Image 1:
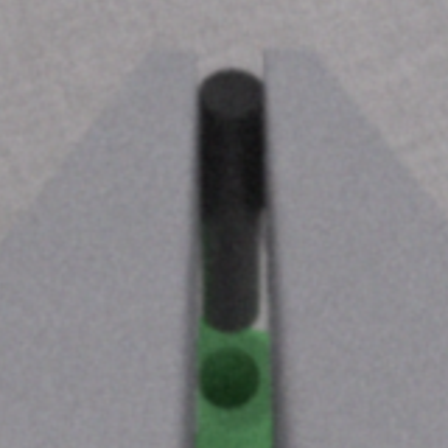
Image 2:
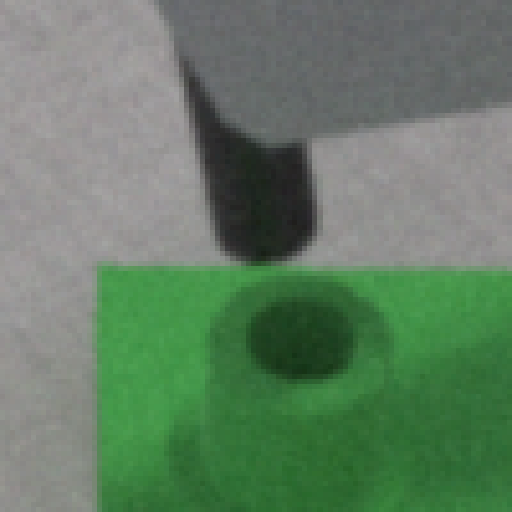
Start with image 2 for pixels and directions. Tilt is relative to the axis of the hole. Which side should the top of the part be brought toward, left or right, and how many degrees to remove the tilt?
Right, 11°
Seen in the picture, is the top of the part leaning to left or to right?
left
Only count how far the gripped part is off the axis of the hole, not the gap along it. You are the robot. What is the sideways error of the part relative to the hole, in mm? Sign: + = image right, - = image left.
-2.6 mm
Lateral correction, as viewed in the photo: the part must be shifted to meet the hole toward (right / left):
Right
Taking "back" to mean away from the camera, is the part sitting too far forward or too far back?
too far forward
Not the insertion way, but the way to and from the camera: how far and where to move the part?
0.7 mm farther from the camera
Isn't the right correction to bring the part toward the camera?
No
